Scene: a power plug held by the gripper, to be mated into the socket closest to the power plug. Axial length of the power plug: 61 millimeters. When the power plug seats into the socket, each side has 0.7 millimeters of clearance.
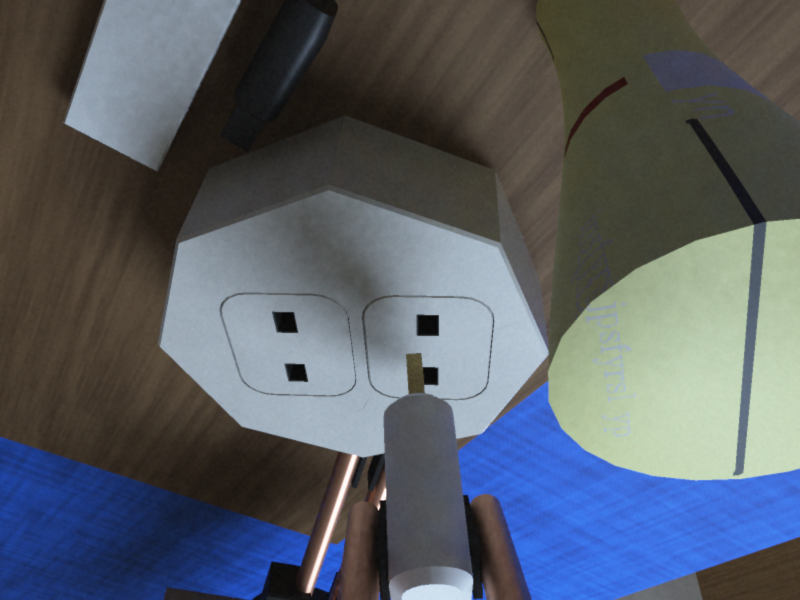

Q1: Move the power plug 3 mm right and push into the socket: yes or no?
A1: No. Tilt the power plug's tail end 5.9° left, pivoting on its tip. Then make that move, and slide it straight in.
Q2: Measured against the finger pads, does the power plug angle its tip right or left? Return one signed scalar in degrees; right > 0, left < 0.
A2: 0.0
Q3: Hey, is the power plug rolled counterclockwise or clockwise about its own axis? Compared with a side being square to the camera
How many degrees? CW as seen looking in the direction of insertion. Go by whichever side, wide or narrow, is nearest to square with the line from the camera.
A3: Clockwise, 0.9°
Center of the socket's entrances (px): (427, 351)
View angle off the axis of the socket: 49.1°
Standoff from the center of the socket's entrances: 12 mm
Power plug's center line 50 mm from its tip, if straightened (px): (405, 564)
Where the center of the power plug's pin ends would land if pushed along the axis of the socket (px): (416, 351)
